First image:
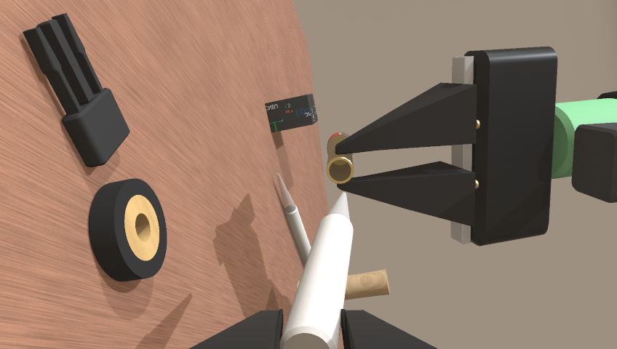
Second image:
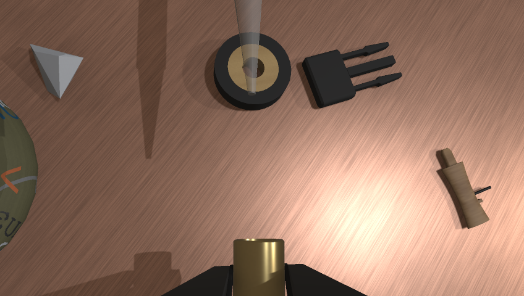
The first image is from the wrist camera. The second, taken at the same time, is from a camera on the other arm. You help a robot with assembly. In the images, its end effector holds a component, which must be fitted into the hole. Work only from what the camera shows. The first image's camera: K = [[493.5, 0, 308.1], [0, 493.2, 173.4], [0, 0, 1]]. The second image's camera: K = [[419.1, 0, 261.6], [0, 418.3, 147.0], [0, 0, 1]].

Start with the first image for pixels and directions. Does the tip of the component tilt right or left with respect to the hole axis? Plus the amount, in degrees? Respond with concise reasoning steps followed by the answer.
Tip at [343, 194]
50 mm back along its center line: [334, 237]
If it were straight, that would be at [344, 232]
The difference has a component of 10.8 px left
At about 2.97 px/mm, that's 10.8 / 2.97 = 3.6 mm
Its tail end leans asin(3.6 / 50) = 4° that way, so its tip points right
Answer: Right, 4°

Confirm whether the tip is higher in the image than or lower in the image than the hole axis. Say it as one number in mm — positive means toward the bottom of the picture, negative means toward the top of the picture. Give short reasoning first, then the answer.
Tip at [343, 194], hole at [340, 170]
Gap along the axis ≈ 41.8 mm
Pushed straight in, it lands at [343, 174]
Its miss has a component of 3.5 px toward the bottom of the picture
Scale that way ≈ 1.89 px/mm
Offset = 3.5 / 1.89 = 1.9 mm
Answer: 1.9

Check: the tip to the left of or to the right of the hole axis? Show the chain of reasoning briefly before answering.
Tip at [343, 194], hole at [340, 170]
Gap along the axis ≈ 41.8 mm
Pushed straight in, it lands at [343, 174]
Its miss has a component of 3.4 px right
Scale that way ≈ 1.94 px/mm
Offset = 3.4 / 1.94 = 1.8 mm
Answer: Right

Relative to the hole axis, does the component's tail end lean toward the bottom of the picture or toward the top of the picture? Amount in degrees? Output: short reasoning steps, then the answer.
Tip at [343, 194]
50 mm back along its center line: [334, 237]
If it were straight, that would be at [344, 232]
The difference has a component of 5.7 px toward the bottom of the picture
At about 2.81 px/mm, that's 5.7 / 2.81 = 2.0 mm
Its tail end leans asin(2.0 / 50) = 2° that way, so its tip points toward the top of the picture
Answer: Down, 2°
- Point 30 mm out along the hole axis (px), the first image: [339, 184]
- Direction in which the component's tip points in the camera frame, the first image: [0.14, -0.25, 0.96]
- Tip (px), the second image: [251, 94]
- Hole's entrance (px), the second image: [258, 239]
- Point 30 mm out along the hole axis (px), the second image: [258, 134]
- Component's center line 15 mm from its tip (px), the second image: [249, 47]
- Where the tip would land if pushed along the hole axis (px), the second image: [251, 239]

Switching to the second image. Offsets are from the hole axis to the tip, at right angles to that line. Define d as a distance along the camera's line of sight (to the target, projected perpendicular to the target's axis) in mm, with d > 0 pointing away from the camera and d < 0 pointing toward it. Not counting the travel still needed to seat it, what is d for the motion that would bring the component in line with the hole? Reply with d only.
1.6

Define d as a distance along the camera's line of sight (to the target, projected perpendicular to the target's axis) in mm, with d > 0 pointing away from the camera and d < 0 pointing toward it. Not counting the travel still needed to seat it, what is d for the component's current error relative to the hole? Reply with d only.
-1.6

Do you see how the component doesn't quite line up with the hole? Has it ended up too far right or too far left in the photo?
It's ended up too far left.

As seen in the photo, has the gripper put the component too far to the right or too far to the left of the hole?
It has put it too far to the left.
